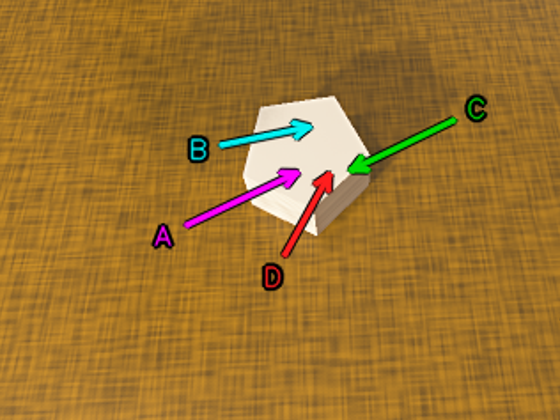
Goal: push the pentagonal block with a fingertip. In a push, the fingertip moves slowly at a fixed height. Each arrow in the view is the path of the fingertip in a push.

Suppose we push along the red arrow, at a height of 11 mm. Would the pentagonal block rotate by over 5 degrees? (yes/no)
yes
